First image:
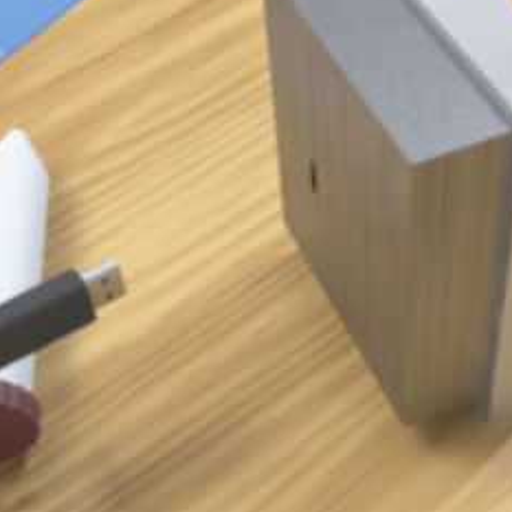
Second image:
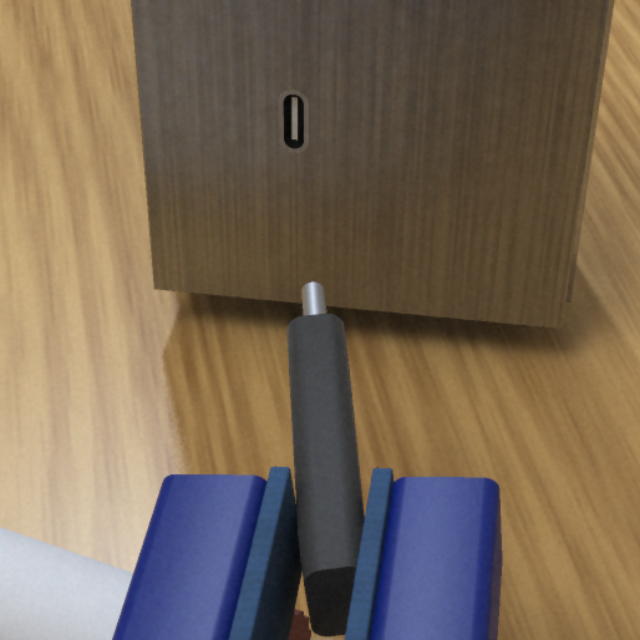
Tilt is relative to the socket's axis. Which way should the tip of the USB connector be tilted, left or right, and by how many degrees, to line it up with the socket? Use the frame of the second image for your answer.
Right, 11 degrees

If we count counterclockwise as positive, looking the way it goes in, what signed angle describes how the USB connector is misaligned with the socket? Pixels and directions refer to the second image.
6°

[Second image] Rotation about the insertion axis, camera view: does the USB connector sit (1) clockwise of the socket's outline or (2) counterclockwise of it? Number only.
2

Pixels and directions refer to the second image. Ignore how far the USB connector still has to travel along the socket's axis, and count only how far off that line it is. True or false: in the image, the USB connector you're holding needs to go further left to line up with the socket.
True

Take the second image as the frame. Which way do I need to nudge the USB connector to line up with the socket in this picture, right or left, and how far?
Left, 9 mm
